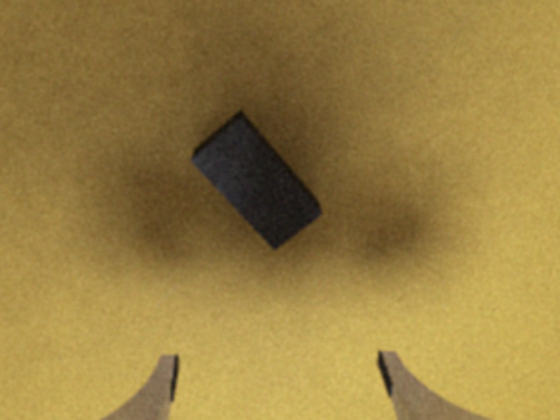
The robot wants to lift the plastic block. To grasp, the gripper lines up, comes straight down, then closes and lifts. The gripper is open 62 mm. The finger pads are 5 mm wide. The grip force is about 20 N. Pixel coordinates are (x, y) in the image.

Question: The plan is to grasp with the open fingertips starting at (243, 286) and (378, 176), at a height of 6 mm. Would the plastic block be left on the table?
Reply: Yes
